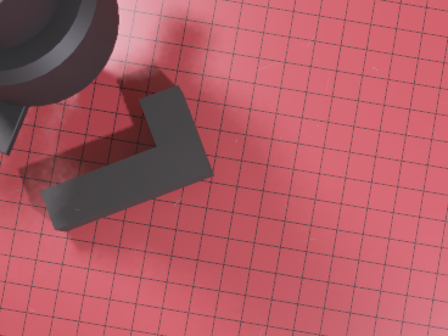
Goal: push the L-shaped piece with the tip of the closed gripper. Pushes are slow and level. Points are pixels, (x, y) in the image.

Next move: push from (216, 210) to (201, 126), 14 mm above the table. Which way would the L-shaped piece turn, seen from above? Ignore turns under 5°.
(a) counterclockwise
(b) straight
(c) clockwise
a
